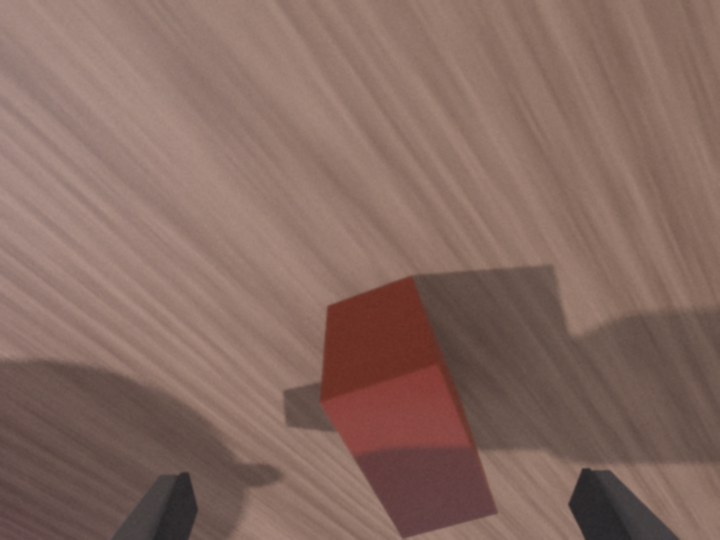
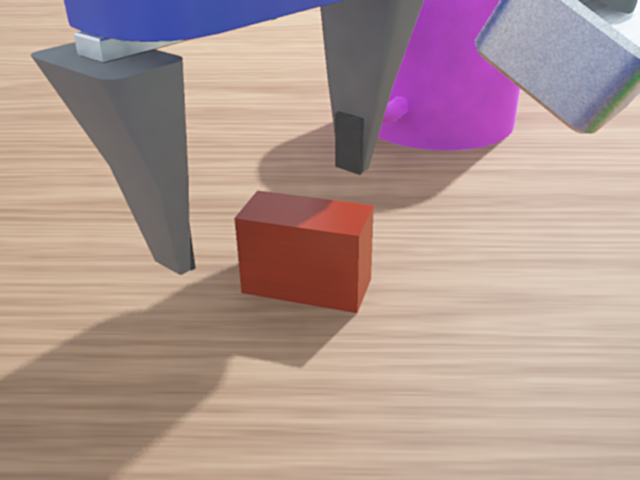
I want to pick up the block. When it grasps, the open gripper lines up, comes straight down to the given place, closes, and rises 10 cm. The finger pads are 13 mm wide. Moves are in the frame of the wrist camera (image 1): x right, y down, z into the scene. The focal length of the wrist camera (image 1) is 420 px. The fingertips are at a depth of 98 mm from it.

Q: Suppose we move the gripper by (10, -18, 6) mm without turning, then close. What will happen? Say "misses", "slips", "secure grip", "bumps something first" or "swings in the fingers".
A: secure grip

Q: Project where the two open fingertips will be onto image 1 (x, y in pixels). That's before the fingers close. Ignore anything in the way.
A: (245, 402) and (602, 400)

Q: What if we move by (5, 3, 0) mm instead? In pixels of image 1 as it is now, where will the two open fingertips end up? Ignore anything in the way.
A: (217, 502) and (595, 497)

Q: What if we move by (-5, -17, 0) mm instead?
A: (174, 415) and (554, 413)

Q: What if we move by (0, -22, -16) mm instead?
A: (161, 419) and (614, 416)
